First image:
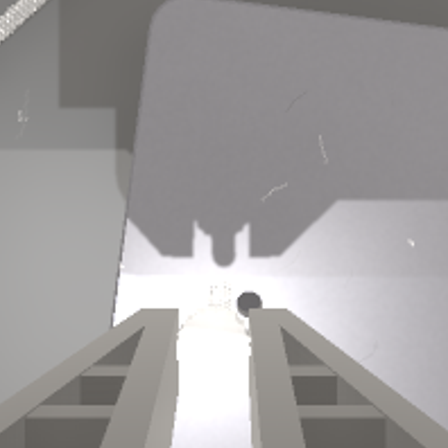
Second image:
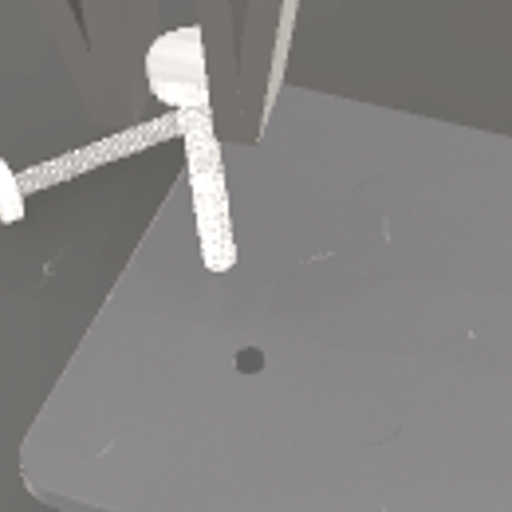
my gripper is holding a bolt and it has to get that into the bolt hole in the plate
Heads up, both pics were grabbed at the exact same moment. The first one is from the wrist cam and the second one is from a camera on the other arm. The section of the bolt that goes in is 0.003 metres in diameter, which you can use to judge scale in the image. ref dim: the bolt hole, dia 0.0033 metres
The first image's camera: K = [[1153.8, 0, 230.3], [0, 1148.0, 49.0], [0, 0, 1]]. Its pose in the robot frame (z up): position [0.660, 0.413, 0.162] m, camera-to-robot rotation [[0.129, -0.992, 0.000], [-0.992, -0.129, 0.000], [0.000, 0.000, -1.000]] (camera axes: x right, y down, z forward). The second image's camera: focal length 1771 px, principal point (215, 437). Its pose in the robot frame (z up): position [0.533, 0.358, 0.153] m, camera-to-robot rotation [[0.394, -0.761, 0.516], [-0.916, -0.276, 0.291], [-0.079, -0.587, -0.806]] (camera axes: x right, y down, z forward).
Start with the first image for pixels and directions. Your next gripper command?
Move the bolt 3.3 mm to the right and 3.6 mm toward the bottom of the picture. Then guide it straight in.
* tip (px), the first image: (222, 292)
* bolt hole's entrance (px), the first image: (249, 304)
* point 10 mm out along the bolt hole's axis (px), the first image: (250, 323)
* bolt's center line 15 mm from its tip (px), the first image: (217, 322)
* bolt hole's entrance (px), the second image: (249, 360)
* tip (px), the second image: (219, 260)
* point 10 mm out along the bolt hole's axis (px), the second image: (242, 293)
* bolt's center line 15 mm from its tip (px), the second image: (201, 144)
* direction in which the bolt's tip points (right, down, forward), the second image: [0.11, 0.59, 0.80]
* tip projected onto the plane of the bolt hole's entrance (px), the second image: (227, 326)
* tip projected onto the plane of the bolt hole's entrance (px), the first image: (222, 275)
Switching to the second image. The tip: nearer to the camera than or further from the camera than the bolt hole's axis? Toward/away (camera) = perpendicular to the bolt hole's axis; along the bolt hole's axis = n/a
further
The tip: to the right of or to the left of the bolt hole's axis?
left
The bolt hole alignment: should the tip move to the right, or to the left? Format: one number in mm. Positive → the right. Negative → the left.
1.8
